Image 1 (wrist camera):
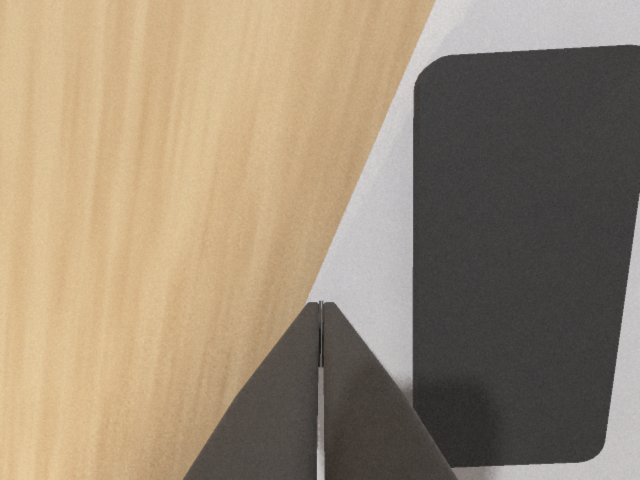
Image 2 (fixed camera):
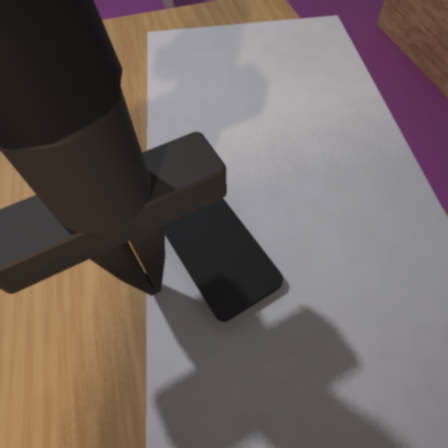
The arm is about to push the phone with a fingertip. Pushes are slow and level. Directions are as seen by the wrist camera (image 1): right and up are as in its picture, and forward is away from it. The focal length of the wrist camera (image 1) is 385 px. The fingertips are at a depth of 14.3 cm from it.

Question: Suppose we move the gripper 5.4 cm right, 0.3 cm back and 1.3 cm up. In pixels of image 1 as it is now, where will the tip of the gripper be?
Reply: [469, 288]

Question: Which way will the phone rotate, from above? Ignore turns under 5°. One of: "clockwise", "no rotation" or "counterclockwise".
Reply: no rotation

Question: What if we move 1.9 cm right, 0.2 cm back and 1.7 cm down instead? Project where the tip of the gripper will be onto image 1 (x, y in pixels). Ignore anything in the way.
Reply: [373, 368]

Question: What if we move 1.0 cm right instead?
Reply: [347, 321]
